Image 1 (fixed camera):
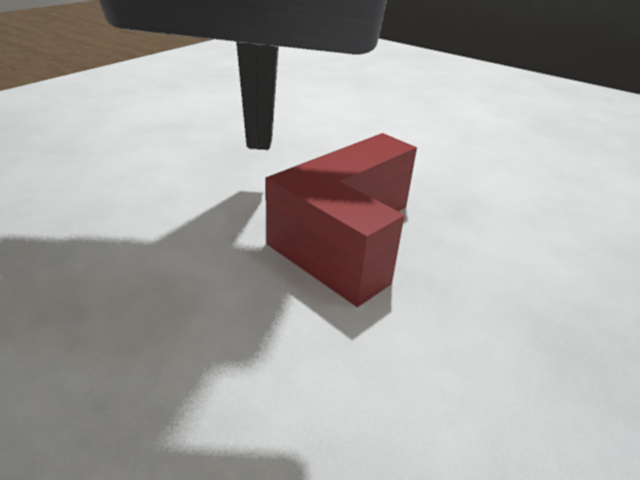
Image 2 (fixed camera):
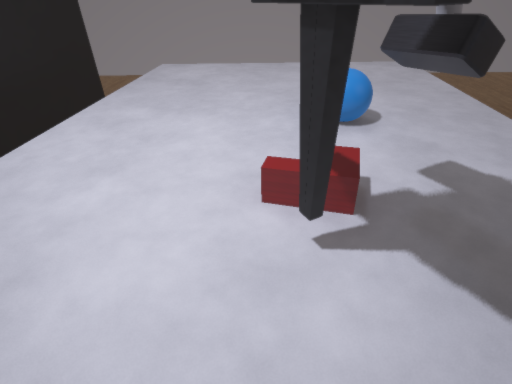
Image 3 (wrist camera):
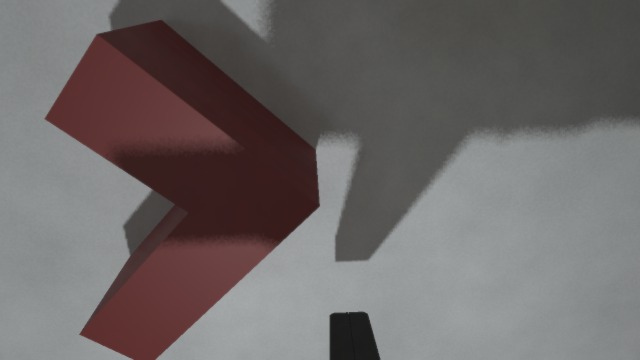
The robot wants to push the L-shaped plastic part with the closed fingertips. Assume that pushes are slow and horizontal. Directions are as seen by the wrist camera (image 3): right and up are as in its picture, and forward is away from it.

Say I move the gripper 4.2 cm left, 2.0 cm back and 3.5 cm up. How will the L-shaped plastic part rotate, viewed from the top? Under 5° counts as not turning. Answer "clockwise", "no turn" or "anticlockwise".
no turn

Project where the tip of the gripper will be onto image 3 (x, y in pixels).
(187, 215)

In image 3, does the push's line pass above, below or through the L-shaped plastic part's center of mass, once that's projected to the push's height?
Through it

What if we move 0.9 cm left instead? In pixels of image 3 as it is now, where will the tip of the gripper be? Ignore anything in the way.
(318, 321)

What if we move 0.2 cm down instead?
(347, 327)

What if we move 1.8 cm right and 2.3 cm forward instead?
(392, 297)

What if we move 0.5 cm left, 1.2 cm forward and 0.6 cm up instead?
(331, 290)

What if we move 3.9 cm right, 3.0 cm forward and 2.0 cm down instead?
(442, 343)
